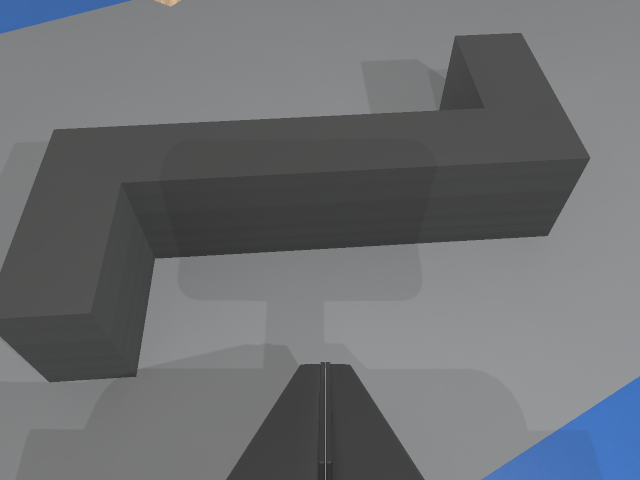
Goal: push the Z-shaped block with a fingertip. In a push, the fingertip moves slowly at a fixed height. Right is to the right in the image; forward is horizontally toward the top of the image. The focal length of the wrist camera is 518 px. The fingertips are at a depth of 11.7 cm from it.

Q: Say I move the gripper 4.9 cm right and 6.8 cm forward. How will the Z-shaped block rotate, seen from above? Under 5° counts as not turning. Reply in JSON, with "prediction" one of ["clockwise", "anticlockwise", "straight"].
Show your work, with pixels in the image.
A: The push goes from [325, 372] to [482, 159].
In the image, it goes mostly up.
The center of mass is at [314, 185].
The push's line passes right of the center of mass.
Pushing up, right of the center of mass, turns it counterclockwise.
Answer: {"prediction": "anticlockwise"}
